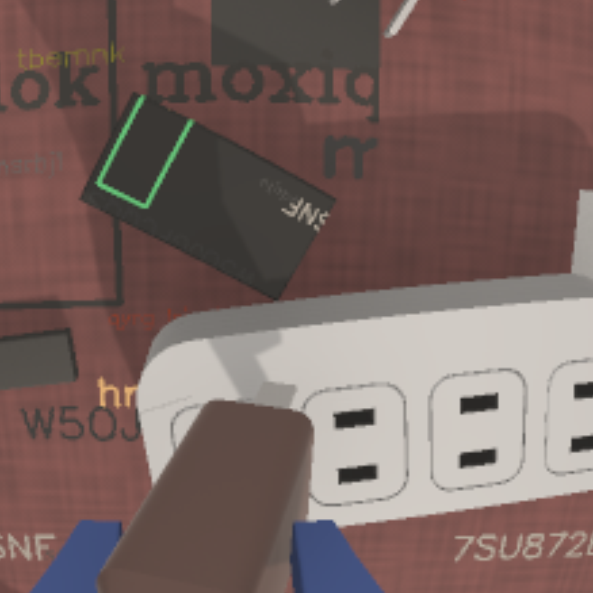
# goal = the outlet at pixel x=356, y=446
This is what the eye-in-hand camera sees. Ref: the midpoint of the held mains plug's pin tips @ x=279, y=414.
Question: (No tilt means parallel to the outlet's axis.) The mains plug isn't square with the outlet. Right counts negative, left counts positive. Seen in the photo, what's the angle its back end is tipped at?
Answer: 18°
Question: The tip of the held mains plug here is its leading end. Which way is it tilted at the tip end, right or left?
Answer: right
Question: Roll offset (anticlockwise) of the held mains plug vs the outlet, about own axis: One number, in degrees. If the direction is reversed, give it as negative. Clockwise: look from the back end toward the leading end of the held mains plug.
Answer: -9
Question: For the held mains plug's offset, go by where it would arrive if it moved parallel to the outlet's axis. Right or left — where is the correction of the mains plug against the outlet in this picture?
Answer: Right
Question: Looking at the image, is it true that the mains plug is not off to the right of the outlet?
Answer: Yes
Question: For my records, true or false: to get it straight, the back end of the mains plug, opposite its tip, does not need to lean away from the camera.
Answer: True
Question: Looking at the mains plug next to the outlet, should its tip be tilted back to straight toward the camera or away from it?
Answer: Its tip should be tilted back away from the camera.
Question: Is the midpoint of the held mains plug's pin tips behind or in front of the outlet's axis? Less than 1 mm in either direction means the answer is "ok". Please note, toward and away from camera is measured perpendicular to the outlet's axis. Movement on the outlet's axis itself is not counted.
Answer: in front
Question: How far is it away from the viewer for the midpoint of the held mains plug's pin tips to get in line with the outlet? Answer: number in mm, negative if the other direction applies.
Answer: 13.1
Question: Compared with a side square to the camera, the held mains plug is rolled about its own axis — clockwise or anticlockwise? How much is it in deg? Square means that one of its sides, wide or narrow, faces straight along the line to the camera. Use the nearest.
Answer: anticlockwise, 18°
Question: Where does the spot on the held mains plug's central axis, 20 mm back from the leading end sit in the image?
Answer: x=254, y=471
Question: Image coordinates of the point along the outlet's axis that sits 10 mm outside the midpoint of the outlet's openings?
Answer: x=364, y=468
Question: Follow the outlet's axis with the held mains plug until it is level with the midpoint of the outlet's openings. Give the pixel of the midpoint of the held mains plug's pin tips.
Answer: x=278, y=408
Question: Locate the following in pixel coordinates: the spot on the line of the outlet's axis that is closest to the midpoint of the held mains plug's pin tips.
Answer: x=358, y=453
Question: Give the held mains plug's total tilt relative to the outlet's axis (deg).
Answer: 18°
